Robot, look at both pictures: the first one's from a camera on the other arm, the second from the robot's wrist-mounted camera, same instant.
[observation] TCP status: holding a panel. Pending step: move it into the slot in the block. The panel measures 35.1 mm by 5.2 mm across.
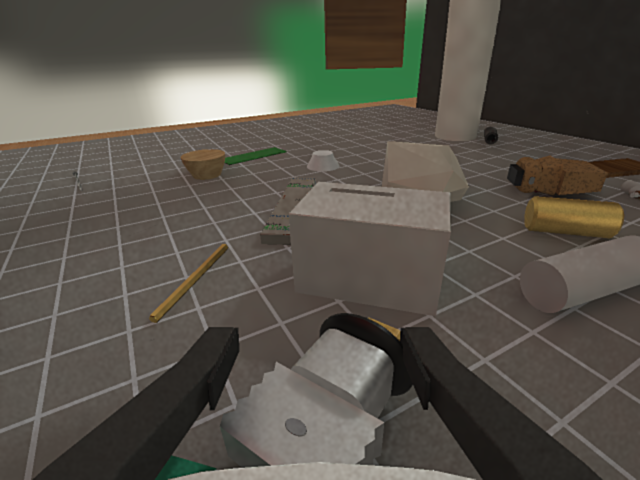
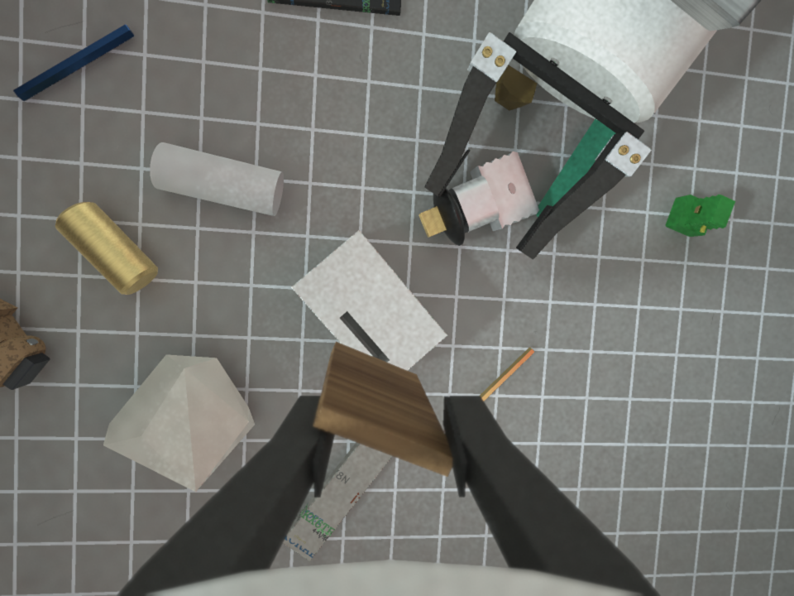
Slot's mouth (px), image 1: x=361, y=192
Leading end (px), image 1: x=364, y=68
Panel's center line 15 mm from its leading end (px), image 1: x=364, y=30
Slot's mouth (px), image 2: x=364, y=339
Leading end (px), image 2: x=374, y=363
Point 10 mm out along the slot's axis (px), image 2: x=365, y=342
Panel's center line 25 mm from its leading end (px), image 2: x=377, y=383
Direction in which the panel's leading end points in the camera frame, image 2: [-0.09, -0.12, 0.99]
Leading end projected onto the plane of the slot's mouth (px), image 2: x=366, y=339
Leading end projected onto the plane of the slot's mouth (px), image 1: x=360, y=192
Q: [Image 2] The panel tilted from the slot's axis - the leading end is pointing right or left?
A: Right
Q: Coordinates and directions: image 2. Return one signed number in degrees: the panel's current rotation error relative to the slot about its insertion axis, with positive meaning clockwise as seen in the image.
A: -26
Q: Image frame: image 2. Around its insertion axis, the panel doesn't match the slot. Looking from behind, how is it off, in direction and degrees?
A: Counter-clockwise by 26°
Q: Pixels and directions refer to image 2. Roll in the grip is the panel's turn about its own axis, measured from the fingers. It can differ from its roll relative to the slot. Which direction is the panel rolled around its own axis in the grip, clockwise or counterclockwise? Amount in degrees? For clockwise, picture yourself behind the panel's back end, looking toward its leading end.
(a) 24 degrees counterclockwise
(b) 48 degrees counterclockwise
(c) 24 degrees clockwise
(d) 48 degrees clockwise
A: c
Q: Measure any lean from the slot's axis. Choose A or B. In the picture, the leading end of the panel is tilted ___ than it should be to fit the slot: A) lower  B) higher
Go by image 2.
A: B
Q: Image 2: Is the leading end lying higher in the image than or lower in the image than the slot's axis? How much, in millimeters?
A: 0.2 mm lower
